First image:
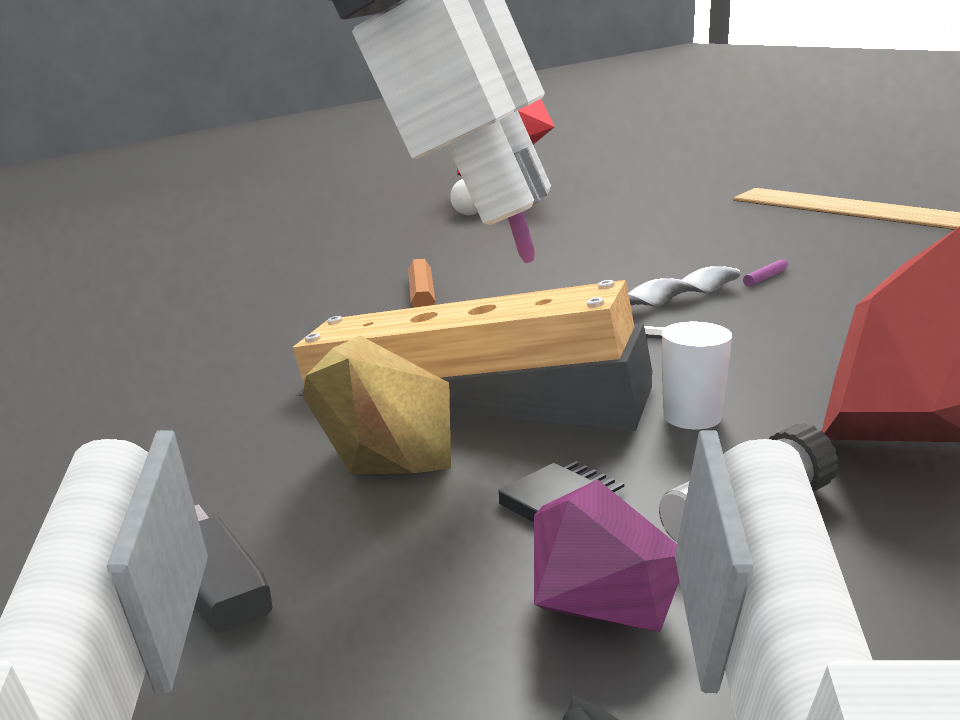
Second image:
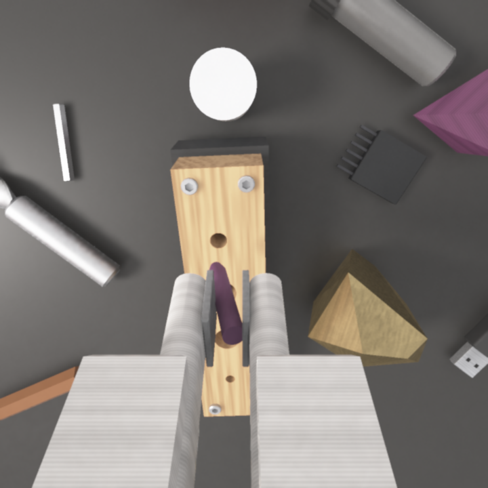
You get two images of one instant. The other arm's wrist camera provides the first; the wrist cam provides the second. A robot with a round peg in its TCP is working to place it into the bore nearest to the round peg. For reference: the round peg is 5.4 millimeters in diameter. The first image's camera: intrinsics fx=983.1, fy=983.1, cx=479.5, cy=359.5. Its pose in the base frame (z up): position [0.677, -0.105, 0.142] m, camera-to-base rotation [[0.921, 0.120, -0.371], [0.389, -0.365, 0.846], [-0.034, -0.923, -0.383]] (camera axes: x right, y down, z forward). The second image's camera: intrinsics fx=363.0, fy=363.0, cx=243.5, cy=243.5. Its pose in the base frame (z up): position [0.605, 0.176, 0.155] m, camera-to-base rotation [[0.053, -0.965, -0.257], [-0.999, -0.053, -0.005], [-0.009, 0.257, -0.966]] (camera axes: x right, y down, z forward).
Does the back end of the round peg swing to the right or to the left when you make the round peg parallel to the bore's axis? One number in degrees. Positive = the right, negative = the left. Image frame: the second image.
-11
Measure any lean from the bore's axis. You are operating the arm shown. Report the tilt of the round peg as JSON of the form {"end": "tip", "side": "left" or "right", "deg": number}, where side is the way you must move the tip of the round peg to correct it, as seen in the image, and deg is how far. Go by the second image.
{"end": "tip", "side": "right", "deg": 11}
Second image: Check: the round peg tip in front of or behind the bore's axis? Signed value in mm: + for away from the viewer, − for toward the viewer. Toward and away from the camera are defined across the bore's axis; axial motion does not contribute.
1.8
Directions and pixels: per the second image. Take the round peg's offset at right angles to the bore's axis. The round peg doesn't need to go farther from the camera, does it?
No, it doesn't.
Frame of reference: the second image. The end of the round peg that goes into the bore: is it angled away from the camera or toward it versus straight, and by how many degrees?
Away from the camera, 2°
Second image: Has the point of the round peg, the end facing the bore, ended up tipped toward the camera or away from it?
Away from it
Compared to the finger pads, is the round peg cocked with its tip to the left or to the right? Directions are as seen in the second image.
left
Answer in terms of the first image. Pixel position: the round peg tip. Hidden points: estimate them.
x=528, y=260
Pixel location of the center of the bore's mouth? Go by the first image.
x=543, y=301
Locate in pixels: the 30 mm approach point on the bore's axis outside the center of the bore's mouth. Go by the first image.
x=524, y=213
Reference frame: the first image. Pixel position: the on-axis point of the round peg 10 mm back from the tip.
x=520, y=232
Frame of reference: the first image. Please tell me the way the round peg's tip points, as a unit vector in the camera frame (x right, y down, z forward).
[0.28, 0.83, 0.48]
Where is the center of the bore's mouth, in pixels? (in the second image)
x=218, y=240
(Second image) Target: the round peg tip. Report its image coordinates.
x=215, y=266
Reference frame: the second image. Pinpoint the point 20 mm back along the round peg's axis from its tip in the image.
x=225, y=304
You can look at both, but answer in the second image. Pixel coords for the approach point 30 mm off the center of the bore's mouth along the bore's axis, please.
x=211, y=289
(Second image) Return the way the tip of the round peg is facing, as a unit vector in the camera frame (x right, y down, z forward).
[-0.19, -0.43, 0.88]
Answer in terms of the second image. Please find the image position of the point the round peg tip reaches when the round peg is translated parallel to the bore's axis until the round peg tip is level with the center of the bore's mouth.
x=218, y=245
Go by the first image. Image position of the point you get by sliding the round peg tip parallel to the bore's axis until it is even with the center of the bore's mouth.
x=538, y=302
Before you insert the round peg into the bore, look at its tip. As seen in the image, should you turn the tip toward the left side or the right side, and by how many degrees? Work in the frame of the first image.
The left side, 4 degrees
